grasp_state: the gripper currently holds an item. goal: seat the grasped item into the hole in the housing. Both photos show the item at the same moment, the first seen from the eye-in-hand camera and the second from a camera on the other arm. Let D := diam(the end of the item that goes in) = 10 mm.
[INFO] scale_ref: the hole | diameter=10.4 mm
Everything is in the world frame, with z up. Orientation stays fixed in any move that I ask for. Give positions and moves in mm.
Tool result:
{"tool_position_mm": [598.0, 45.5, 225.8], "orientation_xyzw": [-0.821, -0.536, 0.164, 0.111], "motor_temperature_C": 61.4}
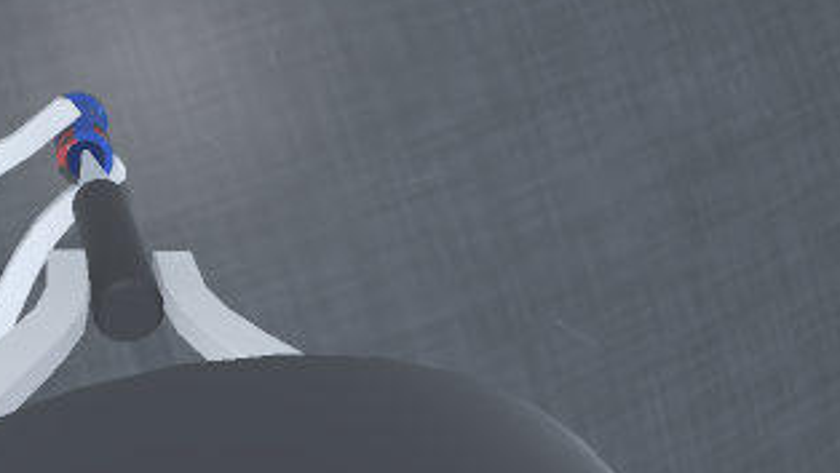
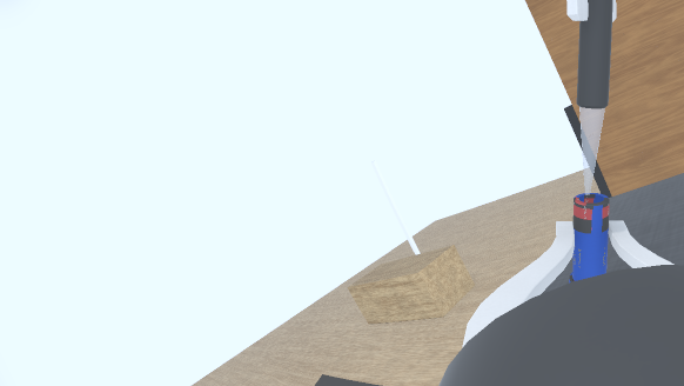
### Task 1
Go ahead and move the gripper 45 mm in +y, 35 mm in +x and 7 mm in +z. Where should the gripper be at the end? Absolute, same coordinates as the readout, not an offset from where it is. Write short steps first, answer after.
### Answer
Now at [598.0, 45.5, 225.8]
Move by [35.0, 45.0, 7.0]
x: 598.0 + 35.0 = 633.0
y: 45.5 + 45.0 = 90.5
z: 225.8 + 7.0 = 232.8
=> [633.0, 90.5, 232.8]
